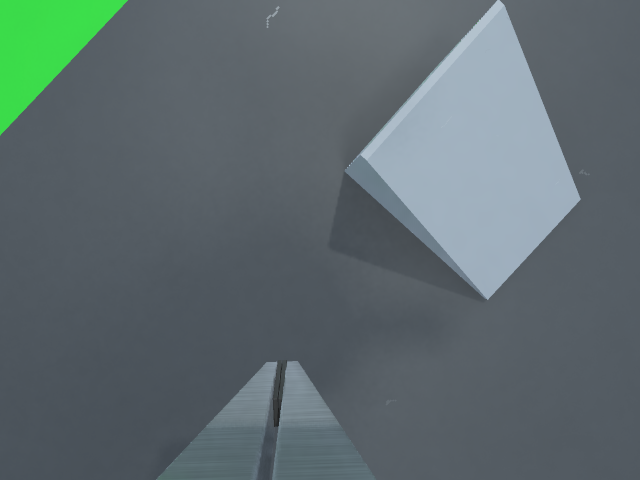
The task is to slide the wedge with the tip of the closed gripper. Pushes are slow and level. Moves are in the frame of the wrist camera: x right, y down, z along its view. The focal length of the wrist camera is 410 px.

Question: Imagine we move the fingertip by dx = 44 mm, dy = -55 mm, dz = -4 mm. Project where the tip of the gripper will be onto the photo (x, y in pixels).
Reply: [422, 201]

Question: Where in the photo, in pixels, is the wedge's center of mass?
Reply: [456, 161]

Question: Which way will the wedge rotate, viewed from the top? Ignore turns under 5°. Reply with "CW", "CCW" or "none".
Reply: none

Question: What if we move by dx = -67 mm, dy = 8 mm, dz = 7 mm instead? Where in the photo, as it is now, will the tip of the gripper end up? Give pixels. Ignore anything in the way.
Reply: [88, 388]

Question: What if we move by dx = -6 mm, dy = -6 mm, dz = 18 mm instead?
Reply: [270, 339]

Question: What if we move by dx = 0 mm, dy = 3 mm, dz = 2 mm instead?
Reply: [283, 380]

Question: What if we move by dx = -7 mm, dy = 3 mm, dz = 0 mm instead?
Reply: [261, 380]
